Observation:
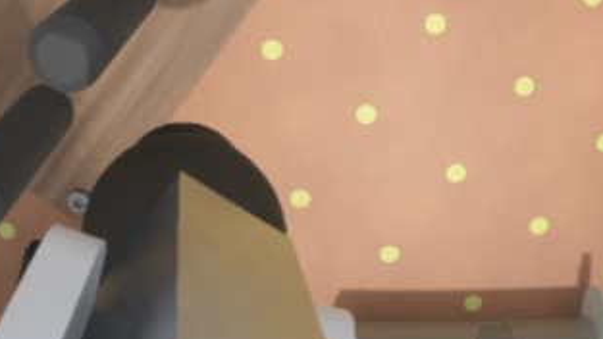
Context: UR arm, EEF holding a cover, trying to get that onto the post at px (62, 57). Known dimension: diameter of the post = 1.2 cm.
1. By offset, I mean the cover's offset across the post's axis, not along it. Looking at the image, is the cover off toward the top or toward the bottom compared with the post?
It's off toward the bottom of the image.
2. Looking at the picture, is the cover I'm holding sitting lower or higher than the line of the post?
lower
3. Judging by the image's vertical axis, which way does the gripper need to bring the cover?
Up
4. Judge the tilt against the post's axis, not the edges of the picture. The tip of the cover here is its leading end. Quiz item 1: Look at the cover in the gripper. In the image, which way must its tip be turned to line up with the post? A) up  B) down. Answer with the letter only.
A
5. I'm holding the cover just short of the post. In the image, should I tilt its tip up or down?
Up
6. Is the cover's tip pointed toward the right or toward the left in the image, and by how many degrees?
Toward the left, 8°
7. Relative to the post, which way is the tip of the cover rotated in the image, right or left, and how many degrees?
Left, 8 degrees
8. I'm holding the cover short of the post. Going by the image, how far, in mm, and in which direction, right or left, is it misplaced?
17.6 mm, right
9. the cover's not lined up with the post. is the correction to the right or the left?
to the left
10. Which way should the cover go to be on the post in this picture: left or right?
left
